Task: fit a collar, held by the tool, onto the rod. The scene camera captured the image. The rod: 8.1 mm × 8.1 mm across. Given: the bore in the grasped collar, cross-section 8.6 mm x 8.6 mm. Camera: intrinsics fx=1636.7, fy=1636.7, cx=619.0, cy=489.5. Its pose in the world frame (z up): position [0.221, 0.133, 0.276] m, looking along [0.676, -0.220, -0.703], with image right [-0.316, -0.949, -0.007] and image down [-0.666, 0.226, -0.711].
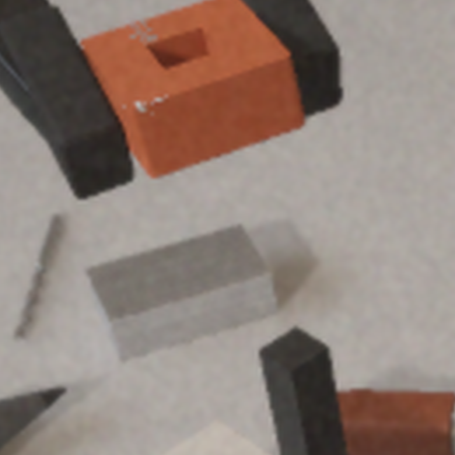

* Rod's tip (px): (293, 348)
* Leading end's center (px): (203, 118)
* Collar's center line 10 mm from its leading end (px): (185, 56)
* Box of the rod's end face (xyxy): [258, 325, 329, 371]
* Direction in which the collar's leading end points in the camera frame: [0.07, 0.72, 0.69]
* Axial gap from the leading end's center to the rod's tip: 40.0 mm
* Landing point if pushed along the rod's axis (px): (248, 331)
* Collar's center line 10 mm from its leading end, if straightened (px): (190, 56)

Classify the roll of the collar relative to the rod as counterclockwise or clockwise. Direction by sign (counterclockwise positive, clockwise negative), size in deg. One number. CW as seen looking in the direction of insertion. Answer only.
-19

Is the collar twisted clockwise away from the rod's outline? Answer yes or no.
Yes

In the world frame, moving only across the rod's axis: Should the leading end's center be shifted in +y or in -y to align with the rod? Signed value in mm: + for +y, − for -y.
-6.2

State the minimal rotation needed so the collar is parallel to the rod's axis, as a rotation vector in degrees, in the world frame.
[3, -2, 0]

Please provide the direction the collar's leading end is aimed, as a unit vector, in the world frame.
[-0.03, -0.06, -1.00]

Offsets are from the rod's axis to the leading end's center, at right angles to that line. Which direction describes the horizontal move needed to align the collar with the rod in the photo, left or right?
Right

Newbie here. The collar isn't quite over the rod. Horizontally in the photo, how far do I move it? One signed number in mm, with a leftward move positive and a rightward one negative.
-6.5 mm

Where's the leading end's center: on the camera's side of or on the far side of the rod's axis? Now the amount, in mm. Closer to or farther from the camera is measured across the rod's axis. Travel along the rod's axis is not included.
Far side, 6.3 mm

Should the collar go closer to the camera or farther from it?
Closer

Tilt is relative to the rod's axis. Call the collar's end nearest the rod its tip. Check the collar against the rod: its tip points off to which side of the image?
Right

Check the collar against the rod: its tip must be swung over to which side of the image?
Left

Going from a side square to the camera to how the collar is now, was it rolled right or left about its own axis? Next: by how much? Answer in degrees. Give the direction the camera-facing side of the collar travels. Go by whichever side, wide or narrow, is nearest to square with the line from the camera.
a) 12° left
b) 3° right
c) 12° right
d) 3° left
c
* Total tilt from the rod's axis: 4°
